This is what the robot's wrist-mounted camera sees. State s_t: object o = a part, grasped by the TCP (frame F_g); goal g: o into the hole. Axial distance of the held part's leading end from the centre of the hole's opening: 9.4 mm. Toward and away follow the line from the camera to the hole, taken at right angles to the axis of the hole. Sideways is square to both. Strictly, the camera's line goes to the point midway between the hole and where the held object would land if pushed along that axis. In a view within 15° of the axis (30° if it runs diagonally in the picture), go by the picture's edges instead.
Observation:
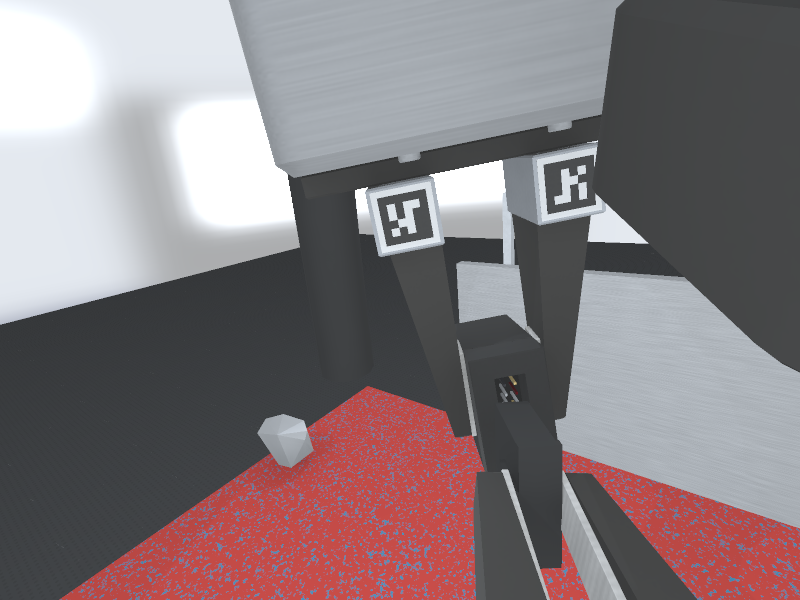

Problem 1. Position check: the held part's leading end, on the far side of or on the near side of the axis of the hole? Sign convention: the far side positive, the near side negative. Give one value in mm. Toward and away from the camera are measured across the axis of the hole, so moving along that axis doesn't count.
1.1

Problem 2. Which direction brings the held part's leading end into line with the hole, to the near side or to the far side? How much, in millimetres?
1.1 mm to the near side

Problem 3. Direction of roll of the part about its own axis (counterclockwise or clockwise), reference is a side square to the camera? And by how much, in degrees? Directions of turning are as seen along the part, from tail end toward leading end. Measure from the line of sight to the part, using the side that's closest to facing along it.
23° clockwise

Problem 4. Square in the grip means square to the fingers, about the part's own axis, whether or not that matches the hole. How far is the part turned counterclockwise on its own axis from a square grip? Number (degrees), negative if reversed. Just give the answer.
4

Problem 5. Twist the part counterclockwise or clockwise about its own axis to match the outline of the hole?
Counterclockwise

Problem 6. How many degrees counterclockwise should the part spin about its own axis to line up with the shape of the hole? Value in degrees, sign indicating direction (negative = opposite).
8

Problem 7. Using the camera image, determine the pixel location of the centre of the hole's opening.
(516, 420)

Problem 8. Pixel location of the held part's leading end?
(511, 449)

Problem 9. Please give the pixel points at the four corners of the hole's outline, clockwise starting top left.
(494, 379), (525, 373), (538, 460), (509, 466)

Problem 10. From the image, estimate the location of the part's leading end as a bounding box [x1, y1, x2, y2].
[494, 400, 527, 496]

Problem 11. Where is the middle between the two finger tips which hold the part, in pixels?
(529, 486)

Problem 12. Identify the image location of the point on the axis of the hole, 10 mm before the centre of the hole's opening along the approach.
(527, 438)

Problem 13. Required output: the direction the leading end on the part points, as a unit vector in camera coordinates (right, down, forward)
[0.00, -0.16, 0.99]

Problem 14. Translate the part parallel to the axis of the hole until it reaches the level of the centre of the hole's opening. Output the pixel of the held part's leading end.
(502, 431)

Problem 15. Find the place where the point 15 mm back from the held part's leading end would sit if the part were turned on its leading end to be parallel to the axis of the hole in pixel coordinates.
(528, 484)

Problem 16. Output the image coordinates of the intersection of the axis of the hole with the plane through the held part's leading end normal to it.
(526, 437)
